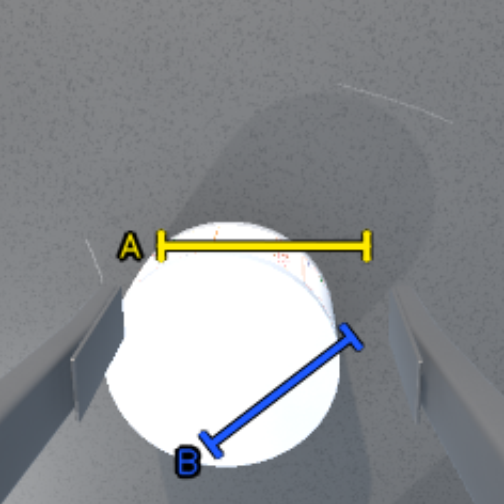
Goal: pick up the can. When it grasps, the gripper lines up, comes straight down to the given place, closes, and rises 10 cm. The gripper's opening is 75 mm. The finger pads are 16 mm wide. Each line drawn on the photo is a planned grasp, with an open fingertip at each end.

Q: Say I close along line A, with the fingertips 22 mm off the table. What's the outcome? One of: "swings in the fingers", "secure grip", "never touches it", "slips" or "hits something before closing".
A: hits something before closing
